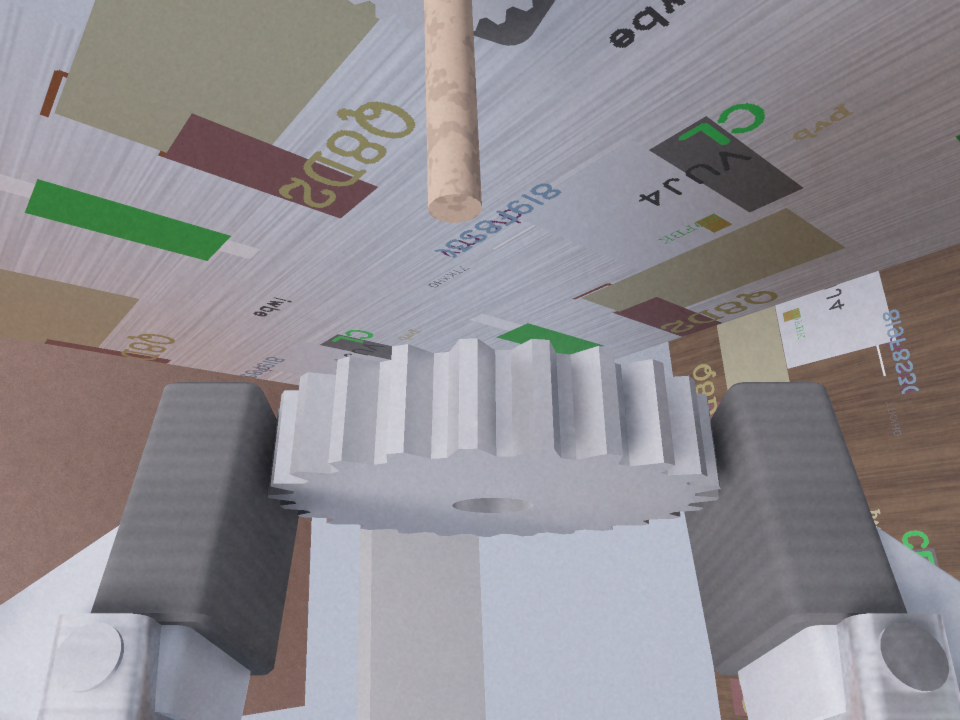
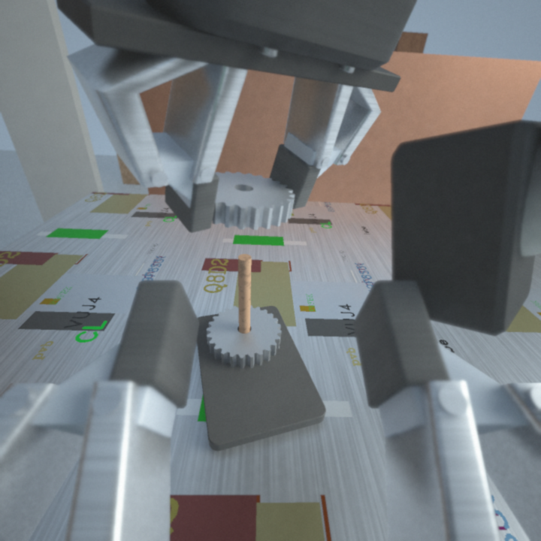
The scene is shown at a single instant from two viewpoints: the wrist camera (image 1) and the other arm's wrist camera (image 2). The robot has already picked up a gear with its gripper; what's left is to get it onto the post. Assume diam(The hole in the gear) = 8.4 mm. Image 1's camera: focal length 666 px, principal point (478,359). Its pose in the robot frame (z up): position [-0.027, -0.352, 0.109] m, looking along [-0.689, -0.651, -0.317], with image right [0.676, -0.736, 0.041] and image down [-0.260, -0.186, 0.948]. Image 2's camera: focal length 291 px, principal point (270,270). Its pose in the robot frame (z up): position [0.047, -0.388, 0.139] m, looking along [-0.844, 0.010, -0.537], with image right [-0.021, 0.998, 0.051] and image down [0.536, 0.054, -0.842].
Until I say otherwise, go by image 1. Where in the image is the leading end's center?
(492,424)
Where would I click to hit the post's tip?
(455,209)
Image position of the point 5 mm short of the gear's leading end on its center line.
(492,469)
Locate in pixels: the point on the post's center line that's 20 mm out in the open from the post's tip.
(460,361)
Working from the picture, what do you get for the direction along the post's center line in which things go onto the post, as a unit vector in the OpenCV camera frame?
[-0.04, -0.95, 0.32]
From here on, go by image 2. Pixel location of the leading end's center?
(242,207)
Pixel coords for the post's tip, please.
(244,257)
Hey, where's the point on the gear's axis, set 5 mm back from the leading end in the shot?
(243,196)
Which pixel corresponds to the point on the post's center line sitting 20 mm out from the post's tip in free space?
(244,220)
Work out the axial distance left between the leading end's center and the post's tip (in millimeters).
28.1 mm
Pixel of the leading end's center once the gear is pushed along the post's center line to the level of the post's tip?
(242,260)
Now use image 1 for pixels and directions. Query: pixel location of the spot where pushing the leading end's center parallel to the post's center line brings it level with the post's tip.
(481,198)
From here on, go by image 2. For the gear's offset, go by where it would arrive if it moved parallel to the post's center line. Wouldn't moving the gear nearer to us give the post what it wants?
No
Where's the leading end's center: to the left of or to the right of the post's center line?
Left
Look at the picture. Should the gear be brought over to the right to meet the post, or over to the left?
right
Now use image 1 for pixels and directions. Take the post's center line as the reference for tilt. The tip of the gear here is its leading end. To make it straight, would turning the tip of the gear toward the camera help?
Yes
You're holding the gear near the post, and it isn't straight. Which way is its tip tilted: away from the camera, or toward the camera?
away
